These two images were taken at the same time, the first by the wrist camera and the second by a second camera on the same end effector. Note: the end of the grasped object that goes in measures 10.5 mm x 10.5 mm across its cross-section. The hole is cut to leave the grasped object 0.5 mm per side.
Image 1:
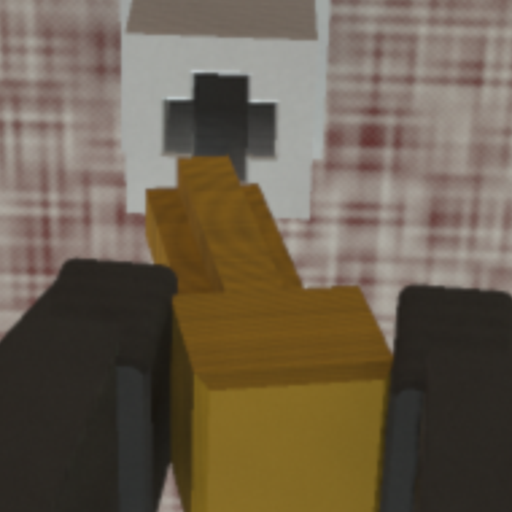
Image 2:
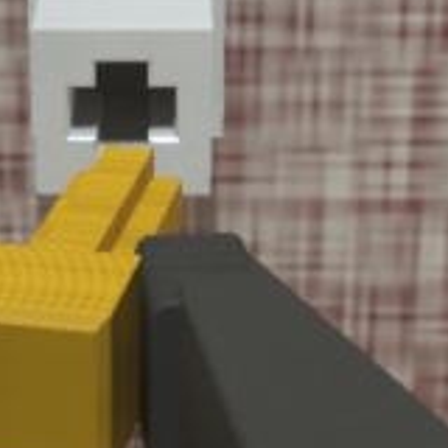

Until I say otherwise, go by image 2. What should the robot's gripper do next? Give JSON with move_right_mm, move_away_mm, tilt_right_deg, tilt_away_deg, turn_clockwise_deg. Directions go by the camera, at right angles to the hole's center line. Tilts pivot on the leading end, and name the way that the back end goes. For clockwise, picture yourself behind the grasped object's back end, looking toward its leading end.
{"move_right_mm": -1.3, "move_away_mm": -0.3, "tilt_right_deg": 11, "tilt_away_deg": 1, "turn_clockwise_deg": 0}
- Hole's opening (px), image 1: [219, 129]
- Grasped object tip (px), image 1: [200, 206]
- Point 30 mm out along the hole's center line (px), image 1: [211, 252]
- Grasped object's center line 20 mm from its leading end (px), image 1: [238, 309]
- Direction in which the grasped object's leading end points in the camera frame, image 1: [-0.20, -0.55, 0.81]
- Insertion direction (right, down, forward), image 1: [-0.01, -0.53, 0.85]
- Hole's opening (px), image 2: [122, 113]
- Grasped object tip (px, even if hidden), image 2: [130, 194]
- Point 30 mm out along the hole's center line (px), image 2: [115, 229]
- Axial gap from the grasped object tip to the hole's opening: 21.0 mm
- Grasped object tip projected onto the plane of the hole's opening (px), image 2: [134, 116]
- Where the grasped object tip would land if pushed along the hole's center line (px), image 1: [207, 124]
